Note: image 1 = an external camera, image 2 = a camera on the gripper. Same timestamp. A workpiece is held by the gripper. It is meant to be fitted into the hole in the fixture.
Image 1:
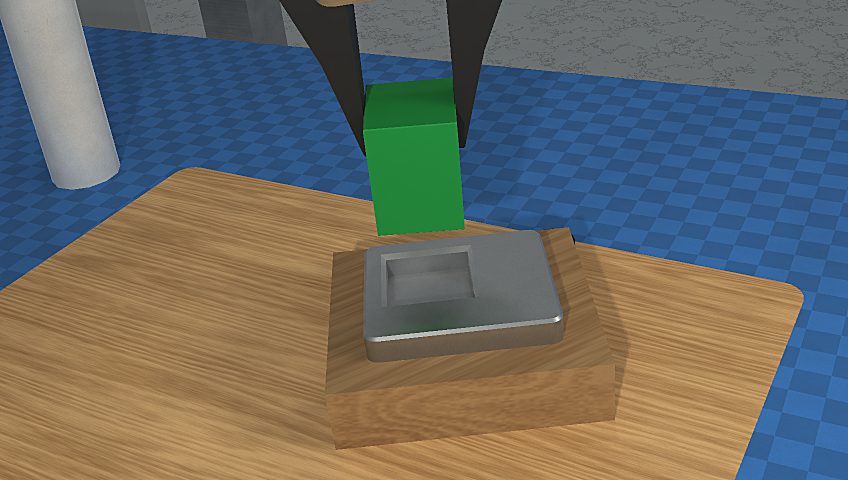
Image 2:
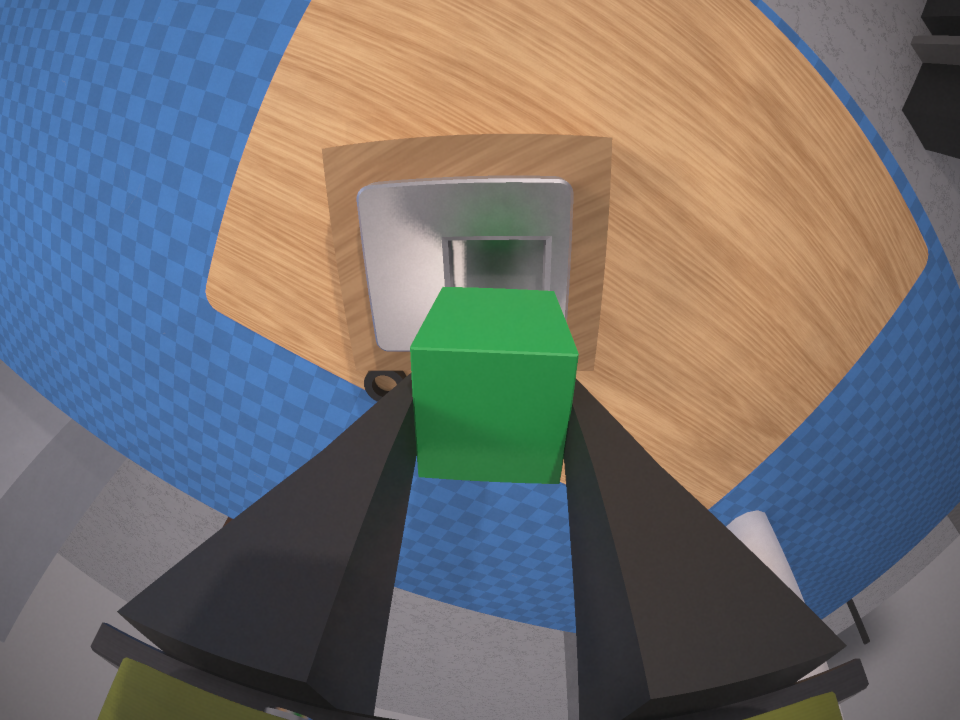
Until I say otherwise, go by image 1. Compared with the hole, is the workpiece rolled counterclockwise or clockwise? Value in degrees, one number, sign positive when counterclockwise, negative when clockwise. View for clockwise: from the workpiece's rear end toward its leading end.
-2

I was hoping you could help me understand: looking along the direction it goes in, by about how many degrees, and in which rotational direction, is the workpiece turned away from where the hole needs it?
2° clockwise

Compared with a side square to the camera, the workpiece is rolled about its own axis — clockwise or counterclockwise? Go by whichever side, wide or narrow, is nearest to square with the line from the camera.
clockwise

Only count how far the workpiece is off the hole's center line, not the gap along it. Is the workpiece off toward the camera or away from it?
away

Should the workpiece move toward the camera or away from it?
toward

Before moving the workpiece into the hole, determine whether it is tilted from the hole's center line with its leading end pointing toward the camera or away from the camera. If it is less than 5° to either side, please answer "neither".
away

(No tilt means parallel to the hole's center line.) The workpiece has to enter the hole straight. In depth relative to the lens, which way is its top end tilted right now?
Toward the lens

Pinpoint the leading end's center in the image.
(420, 207)

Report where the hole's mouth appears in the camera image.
(428, 274)

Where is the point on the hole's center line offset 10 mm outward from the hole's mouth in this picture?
(426, 255)

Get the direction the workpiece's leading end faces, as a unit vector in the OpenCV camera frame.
[0.09, 0.79, 0.61]

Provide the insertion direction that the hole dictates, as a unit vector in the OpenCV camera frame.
[0.10, 0.85, 0.52]

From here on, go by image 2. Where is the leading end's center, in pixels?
(496, 339)

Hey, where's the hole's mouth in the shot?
(497, 287)

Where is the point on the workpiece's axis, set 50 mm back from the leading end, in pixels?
(491, 422)

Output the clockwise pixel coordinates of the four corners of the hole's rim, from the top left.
(447, 242), (546, 241), (543, 329), (452, 329)

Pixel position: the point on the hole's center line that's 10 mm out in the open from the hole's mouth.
(497, 296)

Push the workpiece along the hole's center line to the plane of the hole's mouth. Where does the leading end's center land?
(497, 305)

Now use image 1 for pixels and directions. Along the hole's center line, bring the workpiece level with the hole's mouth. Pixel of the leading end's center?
(427, 265)
